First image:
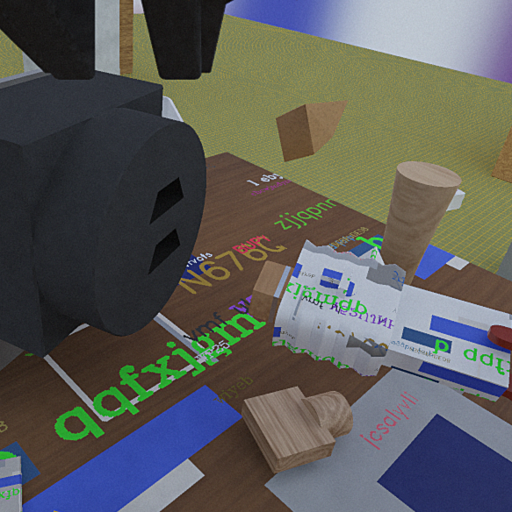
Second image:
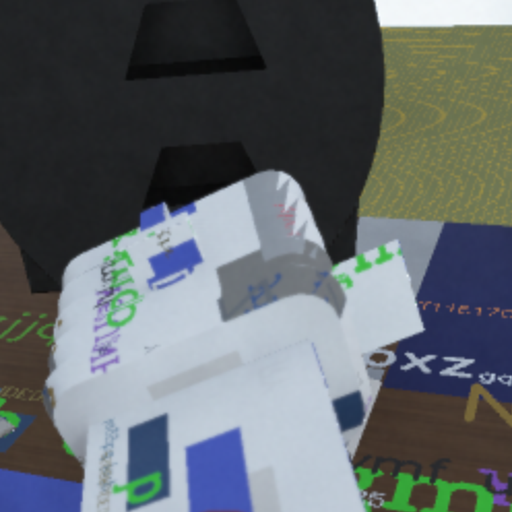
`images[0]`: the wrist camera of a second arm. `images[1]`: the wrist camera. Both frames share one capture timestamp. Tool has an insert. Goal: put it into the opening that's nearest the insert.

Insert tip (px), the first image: [259, 282]
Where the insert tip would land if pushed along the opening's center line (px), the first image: [163, 250]
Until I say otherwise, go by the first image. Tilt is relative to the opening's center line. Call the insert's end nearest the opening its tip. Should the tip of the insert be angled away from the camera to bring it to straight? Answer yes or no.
yes
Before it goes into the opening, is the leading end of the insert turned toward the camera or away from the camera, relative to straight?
toward
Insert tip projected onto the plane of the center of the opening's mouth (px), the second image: [195, 175]
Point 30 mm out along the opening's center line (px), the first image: [222, 267]
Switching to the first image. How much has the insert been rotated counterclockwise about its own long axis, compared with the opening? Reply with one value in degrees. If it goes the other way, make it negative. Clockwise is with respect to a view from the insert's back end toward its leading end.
18
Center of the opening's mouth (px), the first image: [165, 248]
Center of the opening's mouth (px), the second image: [203, 174]
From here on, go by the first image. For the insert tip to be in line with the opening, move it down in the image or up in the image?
Up
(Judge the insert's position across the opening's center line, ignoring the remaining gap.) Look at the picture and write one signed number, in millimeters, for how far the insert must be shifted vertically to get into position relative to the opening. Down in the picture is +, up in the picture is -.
-1.2 mm
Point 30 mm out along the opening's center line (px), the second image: [203, 220]
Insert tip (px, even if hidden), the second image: [194, 257]
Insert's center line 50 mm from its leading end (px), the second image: [208, 389]
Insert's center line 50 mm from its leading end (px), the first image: [371, 316]
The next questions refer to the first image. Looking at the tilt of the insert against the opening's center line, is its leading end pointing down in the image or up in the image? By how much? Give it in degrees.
Down, 2°
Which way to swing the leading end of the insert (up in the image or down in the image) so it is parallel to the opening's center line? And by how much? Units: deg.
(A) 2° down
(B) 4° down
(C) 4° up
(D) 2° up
D
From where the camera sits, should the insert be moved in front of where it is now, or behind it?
behind
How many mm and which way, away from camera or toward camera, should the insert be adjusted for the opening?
1.5 mm away from the camera.
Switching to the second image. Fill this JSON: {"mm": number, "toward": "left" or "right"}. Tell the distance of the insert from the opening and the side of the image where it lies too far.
{"mm": 1.9, "toward": "left"}
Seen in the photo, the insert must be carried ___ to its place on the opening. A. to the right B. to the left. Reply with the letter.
A
